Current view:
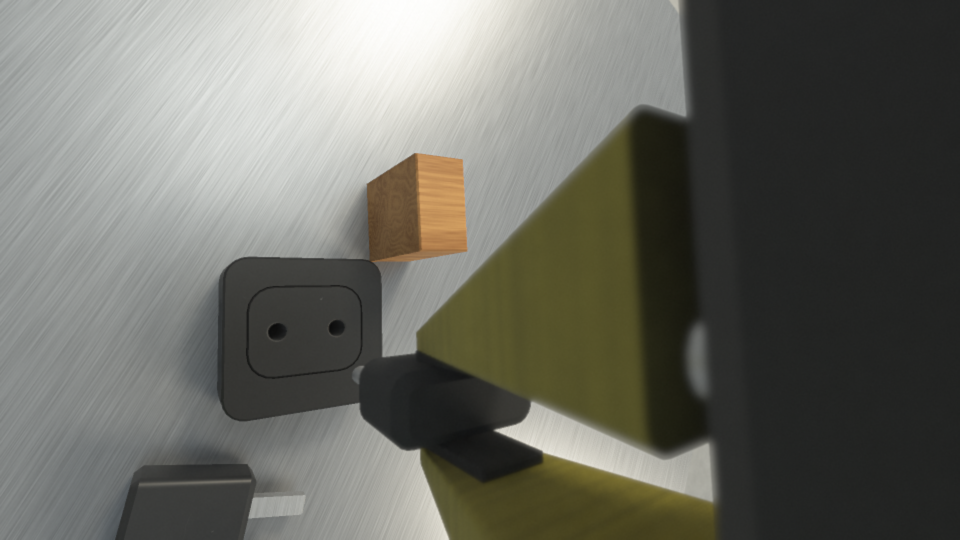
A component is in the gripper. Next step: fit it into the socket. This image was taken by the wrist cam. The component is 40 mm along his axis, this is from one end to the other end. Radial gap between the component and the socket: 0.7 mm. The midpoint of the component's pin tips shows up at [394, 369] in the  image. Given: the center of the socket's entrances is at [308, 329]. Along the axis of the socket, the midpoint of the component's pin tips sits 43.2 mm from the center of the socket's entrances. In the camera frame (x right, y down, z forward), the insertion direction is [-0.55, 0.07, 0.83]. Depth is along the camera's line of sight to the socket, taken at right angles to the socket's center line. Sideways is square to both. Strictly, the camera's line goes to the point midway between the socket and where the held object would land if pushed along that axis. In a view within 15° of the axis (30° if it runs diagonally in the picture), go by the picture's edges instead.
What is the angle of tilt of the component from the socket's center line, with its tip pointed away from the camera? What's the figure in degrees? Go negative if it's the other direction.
1

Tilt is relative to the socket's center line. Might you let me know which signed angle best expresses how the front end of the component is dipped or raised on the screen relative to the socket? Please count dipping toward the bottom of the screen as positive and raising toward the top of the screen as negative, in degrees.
-2°

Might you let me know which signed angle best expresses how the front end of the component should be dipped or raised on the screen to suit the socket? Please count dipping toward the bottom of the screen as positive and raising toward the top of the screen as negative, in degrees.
+2°

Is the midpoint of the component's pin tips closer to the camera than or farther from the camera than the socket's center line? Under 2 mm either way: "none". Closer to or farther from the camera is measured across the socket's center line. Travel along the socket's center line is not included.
Farther

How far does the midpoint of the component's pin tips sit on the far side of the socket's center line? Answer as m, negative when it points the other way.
0.0149

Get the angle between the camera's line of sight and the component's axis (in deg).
24

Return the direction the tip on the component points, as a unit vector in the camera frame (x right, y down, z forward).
[-0.53, 0.05, 0.84]

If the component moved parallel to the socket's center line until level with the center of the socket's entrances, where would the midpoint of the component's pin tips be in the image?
[345, 353]

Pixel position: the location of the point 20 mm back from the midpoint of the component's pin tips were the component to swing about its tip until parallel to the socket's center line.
[429, 380]
